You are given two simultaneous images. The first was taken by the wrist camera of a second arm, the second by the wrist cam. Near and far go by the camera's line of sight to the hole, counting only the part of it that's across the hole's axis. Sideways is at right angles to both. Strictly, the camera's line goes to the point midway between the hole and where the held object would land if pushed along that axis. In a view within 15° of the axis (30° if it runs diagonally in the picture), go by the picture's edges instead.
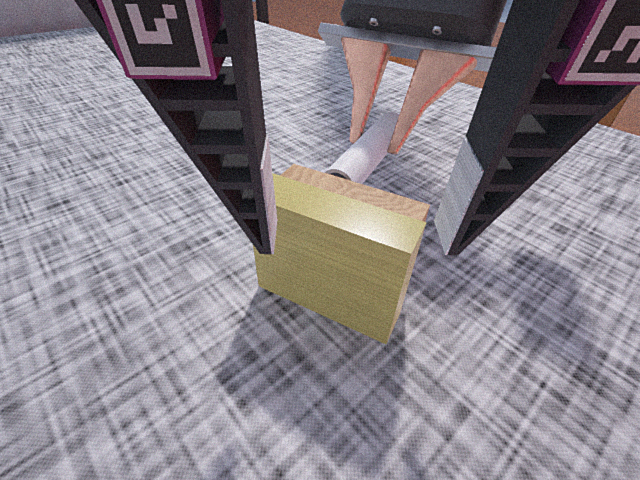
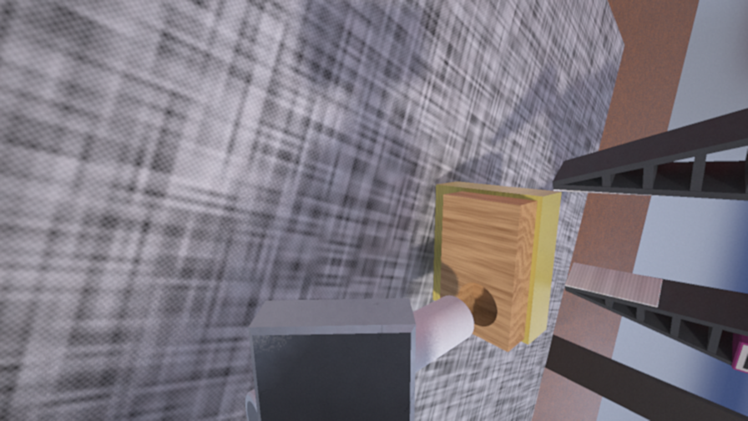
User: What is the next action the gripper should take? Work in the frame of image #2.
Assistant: It's lined up and straight, so push it straight in.
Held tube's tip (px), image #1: (337, 185)
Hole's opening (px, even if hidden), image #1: (322, 201)
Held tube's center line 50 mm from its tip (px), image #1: (374, 144)
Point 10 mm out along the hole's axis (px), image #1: (332, 191)
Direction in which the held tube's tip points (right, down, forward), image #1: [-0.47, 0.58, -0.67]
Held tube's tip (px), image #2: (454, 317)
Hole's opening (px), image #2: (476, 304)
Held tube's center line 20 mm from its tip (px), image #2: (421, 336)
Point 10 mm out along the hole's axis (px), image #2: (463, 312)
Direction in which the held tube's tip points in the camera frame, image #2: [0.77, -0.14, 0.62]
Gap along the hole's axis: 15.6 mm
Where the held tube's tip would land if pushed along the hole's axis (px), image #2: (476, 304)
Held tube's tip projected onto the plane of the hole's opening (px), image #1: (322, 201)
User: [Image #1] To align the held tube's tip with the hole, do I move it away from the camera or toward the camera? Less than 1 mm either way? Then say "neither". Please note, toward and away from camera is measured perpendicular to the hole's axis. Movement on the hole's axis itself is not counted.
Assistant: neither
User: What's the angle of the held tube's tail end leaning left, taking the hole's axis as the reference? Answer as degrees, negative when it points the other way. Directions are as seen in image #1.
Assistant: 0
